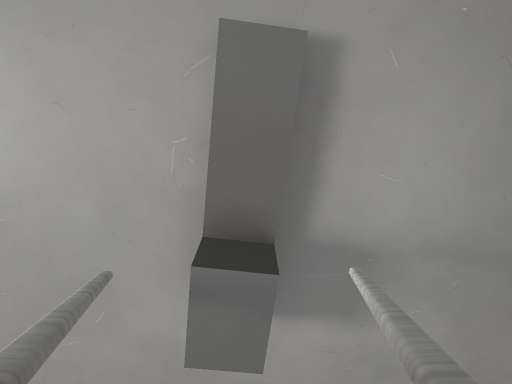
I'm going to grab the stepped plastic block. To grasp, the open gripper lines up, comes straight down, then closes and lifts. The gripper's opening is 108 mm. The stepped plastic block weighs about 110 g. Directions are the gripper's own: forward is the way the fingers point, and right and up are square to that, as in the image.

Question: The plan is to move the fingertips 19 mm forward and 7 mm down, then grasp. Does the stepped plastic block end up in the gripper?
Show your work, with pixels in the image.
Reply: Open fingertips: (132, 265) and (336, 262)
Their height above the table: 13 mm
Way in: clear.
The fingers overlap it by 27 mm from their tips.
Width at the pads: 37 mm
Once gripped, the pads press on it about 5° from head-on.
Weight: about 110 g
Center of mass: (238, 244), 12 mm horizontally from the middle of where it's gripped
The pads can hold that.
Answer: Yes.
